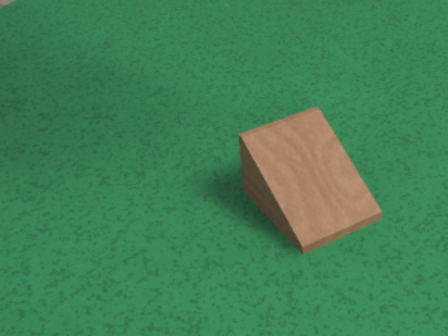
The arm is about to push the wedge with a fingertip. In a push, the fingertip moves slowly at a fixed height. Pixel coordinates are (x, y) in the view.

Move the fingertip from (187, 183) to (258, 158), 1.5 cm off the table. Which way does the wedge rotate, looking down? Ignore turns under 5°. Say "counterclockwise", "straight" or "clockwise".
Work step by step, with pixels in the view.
In the view, it goes mostly right.
The center of mass is at (302, 177). Projected to the push's height, it's at (301, 157).
The push's line passes above the center of mass.
Pushing right, above the center of mass, turns it clockwise.
Answer: clockwise
